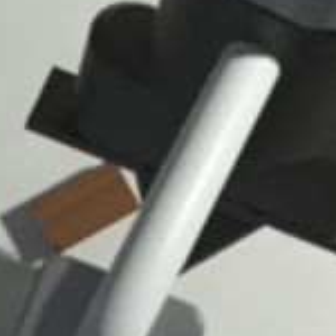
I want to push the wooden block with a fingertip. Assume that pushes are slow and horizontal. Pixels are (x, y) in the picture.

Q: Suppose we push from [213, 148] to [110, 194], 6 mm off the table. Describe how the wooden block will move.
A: It slides along with almost no turn.
